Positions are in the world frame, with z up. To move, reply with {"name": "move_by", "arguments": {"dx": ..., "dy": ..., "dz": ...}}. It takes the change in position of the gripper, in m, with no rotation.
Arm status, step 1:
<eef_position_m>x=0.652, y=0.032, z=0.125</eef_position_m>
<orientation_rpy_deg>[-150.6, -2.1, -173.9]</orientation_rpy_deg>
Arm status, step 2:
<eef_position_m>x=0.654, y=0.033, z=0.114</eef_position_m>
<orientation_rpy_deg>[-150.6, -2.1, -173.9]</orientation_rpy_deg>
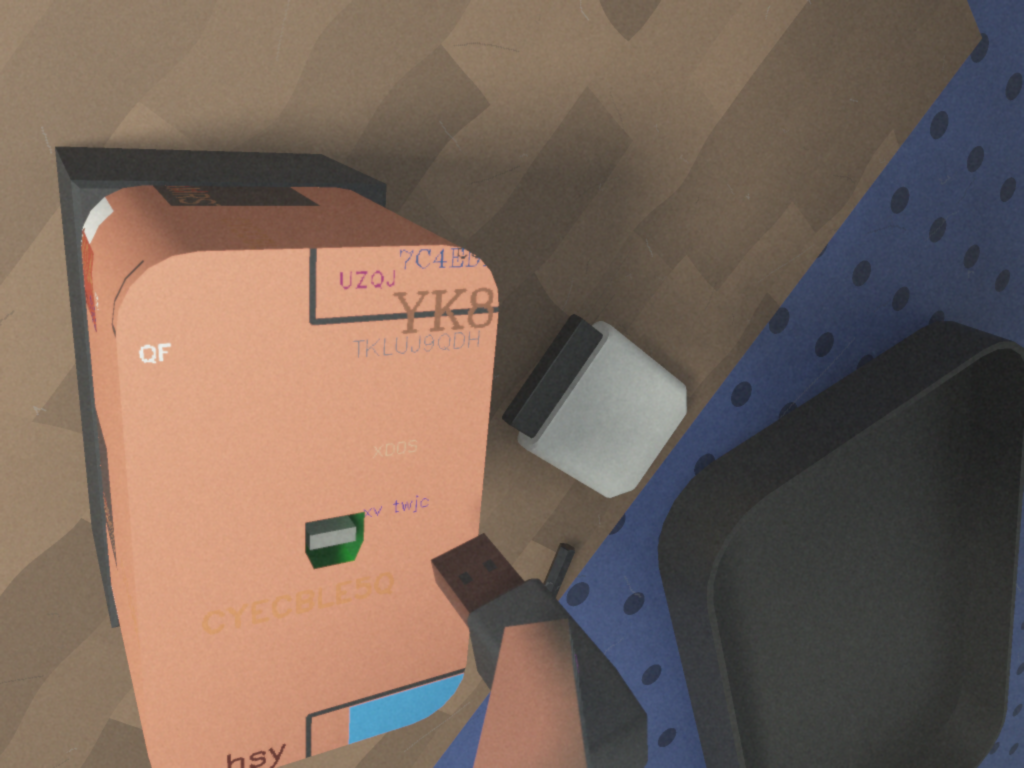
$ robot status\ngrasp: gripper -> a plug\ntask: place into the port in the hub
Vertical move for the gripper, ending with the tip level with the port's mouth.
{"name": "move_by", "arguments": {"dx": 0.000, "dy": 0.000, "dz": -0.010}}
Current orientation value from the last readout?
[-150.6, -2.1, -173.9]
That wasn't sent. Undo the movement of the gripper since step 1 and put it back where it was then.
{"name": "move_by", "arguments": {"dx": -0.002, "dy": -0.001, "dz": 0.011}}
